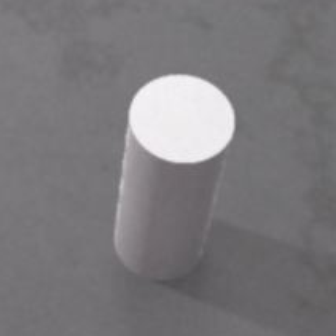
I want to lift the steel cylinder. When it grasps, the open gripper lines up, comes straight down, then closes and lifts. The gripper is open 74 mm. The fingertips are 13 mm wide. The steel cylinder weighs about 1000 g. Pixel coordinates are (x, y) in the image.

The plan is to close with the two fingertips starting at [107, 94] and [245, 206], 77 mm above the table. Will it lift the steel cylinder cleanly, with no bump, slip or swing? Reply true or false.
true
